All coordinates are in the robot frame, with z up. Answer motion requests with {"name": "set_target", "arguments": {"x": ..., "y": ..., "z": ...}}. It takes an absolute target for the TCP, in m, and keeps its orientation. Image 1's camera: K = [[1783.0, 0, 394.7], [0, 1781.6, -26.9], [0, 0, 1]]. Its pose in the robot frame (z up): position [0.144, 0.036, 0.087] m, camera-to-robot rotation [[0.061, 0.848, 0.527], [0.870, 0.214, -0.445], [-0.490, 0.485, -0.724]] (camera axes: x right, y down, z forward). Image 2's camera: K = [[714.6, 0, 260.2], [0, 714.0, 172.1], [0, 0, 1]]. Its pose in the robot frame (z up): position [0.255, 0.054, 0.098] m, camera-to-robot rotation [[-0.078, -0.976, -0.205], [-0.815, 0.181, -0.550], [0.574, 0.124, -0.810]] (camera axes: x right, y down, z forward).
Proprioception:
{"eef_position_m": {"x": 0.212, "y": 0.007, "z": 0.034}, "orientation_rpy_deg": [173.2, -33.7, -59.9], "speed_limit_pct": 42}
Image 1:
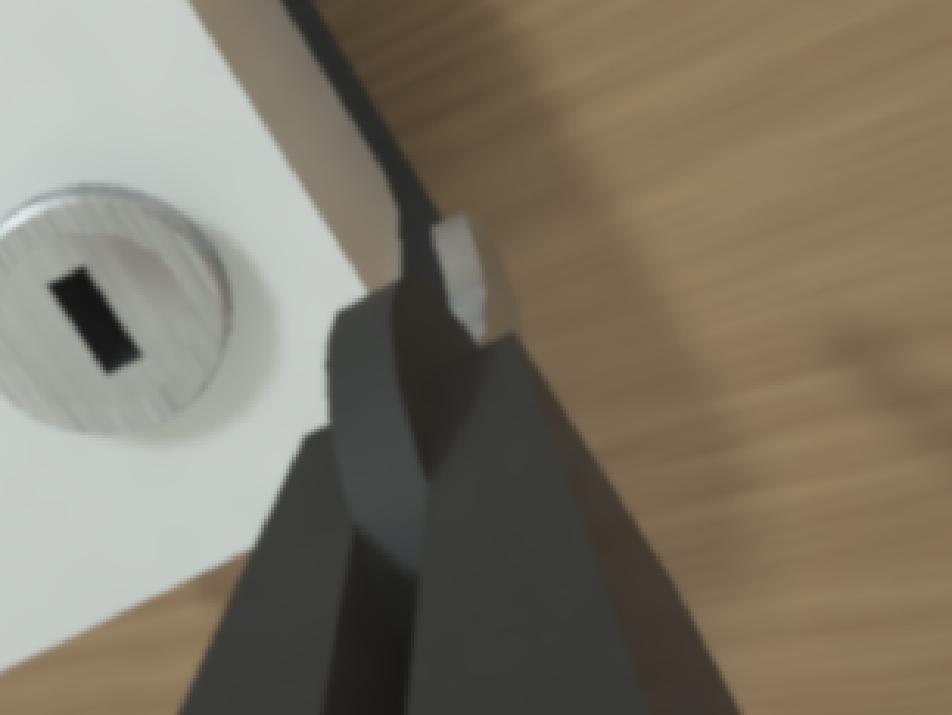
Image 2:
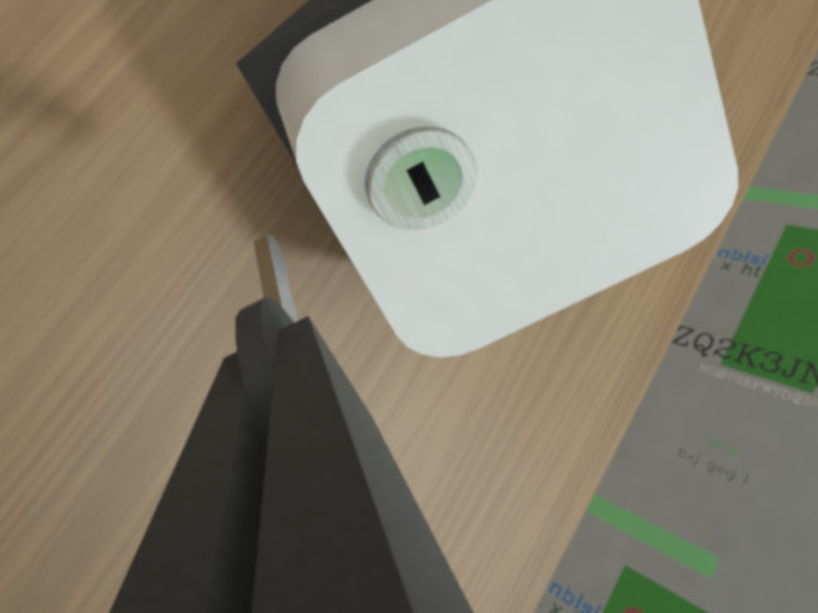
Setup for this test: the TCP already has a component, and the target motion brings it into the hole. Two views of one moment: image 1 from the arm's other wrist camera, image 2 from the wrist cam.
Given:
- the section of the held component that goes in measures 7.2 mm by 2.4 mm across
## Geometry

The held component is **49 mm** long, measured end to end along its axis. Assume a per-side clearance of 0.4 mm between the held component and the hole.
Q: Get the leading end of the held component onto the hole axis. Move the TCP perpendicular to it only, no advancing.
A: {"name": "set_target", "arguments": {"x": 0.218, "y": -0.015, "z": 0.048}}
